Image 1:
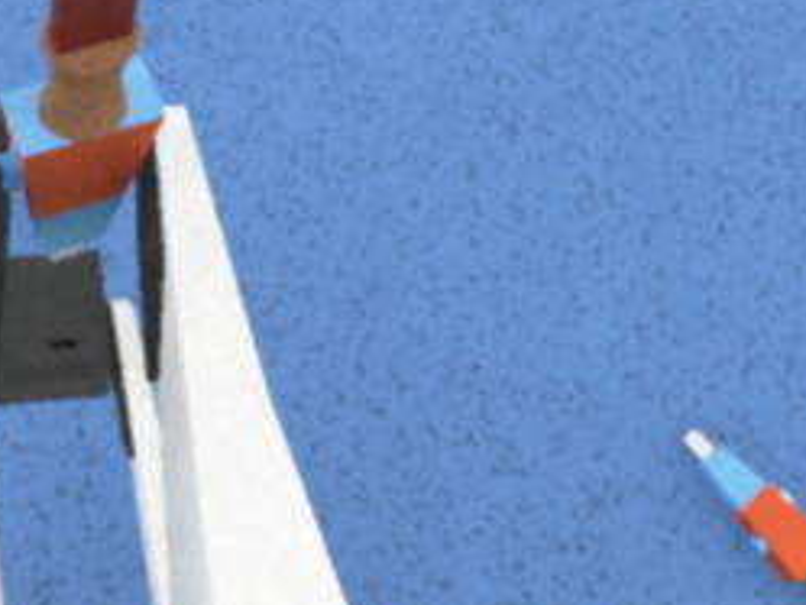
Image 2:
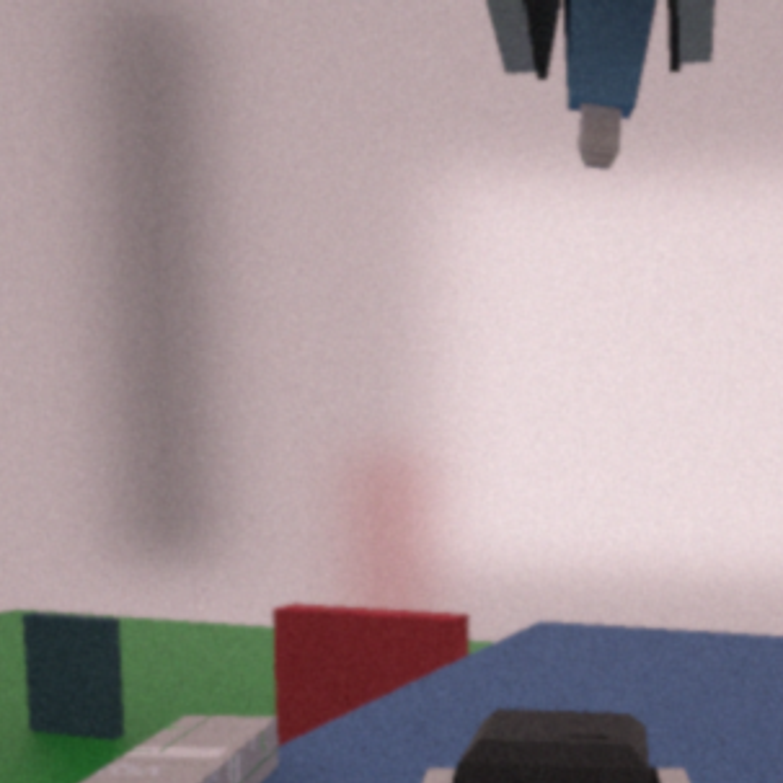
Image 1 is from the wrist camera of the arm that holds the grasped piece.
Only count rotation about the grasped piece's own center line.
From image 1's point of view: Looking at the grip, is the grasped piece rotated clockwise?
No
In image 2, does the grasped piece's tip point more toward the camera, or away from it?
Toward
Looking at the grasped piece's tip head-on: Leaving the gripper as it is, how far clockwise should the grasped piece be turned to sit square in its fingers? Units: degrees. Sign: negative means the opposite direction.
-19.6
